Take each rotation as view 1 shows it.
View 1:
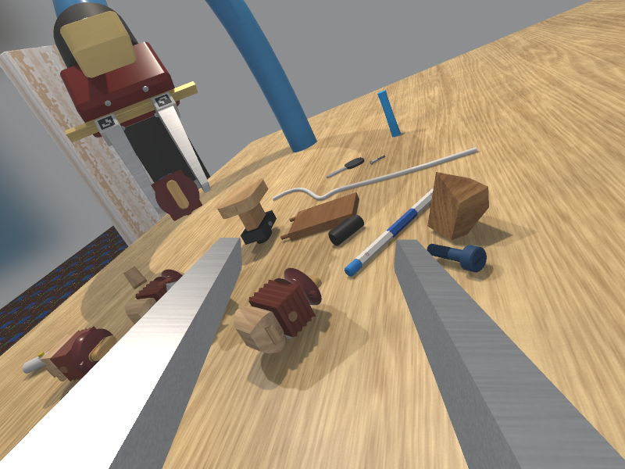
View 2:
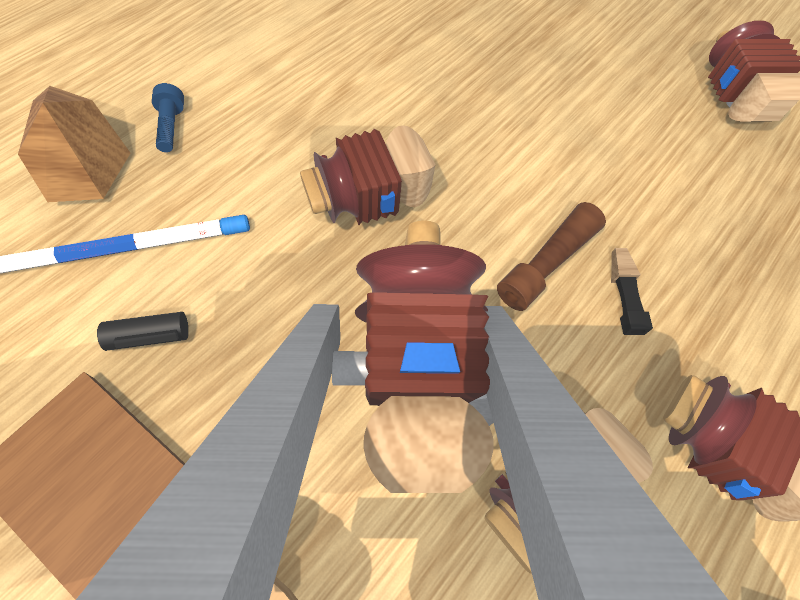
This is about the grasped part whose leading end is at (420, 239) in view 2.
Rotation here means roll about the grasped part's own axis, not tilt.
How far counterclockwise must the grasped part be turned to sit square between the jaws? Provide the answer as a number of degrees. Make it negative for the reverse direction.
-4
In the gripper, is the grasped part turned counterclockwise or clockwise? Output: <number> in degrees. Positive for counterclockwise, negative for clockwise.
4
